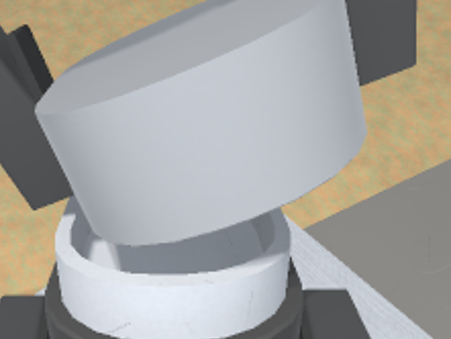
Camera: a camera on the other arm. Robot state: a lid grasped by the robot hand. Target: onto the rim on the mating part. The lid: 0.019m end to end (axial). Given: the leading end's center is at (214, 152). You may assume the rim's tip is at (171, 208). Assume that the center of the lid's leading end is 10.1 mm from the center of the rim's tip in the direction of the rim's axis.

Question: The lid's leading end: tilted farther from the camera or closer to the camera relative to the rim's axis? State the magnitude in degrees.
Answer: farther, 1°

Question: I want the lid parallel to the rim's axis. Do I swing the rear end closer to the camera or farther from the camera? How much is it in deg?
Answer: farther, 1°

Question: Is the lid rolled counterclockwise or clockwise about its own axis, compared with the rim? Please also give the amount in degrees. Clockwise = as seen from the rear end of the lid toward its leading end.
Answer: counterclockwise, 1°

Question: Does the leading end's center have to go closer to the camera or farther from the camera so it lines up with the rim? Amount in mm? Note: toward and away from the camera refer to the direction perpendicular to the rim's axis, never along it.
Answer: farther, 0.2 mm

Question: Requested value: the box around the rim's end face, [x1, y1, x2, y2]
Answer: [54, 158, 290, 286]

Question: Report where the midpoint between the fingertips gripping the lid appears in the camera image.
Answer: (208, 133)

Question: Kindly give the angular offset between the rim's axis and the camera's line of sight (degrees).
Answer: 67°

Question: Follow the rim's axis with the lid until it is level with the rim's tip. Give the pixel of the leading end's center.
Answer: (213, 208)

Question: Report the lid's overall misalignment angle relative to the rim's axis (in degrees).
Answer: 19°
